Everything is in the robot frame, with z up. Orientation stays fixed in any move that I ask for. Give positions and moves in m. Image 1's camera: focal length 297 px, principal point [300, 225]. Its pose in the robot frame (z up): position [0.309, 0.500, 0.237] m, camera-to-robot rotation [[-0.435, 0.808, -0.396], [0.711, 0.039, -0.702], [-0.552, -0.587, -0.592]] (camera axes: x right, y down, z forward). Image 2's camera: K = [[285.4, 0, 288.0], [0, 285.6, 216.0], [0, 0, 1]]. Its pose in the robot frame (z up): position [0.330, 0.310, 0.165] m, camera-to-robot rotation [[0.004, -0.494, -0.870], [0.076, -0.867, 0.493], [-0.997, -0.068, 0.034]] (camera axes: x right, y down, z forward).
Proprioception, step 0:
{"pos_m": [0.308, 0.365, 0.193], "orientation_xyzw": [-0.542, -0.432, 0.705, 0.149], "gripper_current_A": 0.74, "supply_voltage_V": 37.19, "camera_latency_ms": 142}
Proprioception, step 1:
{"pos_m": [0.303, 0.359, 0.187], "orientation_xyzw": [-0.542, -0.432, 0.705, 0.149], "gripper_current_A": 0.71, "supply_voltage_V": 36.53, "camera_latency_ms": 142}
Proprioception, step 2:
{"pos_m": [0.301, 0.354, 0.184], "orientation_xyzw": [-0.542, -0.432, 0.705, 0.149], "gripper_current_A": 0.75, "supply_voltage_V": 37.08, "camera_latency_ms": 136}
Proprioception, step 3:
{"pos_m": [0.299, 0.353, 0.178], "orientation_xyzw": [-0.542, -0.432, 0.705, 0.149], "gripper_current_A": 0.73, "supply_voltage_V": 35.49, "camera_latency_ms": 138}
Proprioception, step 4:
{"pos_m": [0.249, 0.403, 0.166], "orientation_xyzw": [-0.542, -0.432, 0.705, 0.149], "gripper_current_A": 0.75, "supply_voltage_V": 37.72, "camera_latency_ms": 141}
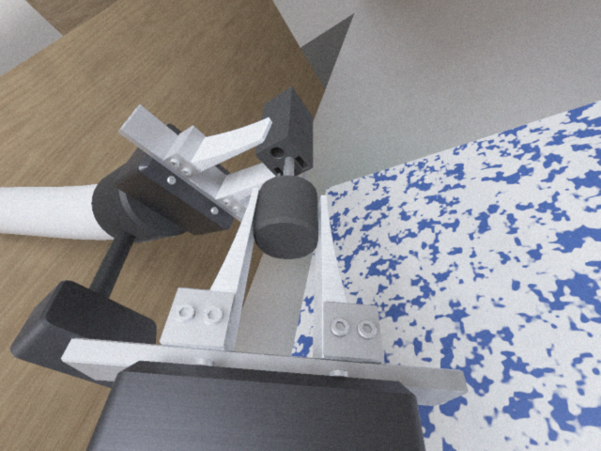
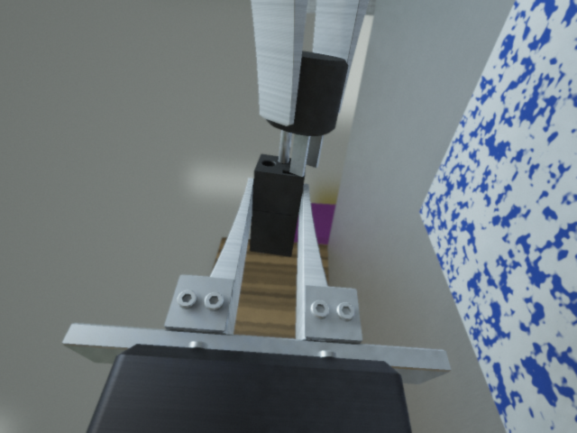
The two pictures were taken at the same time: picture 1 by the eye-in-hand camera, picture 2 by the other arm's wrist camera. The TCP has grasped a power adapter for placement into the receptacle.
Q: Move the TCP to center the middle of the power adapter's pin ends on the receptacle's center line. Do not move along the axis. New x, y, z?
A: [0.249, 0.403, 0.172]
